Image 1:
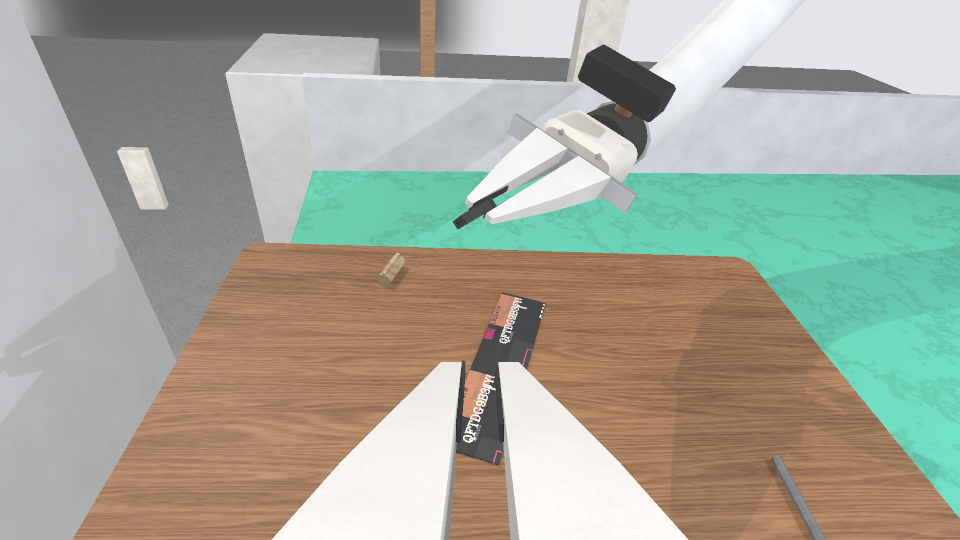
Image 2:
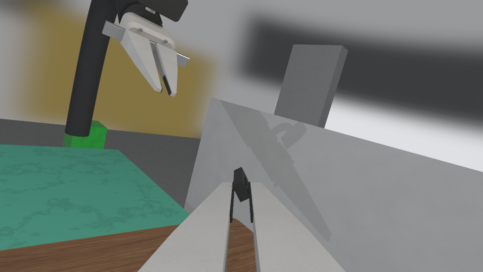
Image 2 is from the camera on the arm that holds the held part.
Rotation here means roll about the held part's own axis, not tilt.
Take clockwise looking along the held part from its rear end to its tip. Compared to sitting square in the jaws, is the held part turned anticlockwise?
yes
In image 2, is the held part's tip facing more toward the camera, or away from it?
away
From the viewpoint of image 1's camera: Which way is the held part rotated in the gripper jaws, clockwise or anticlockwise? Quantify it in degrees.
clockwise, 25°
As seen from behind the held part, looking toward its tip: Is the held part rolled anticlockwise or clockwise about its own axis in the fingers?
anticlockwise
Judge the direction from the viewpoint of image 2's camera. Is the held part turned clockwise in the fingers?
no
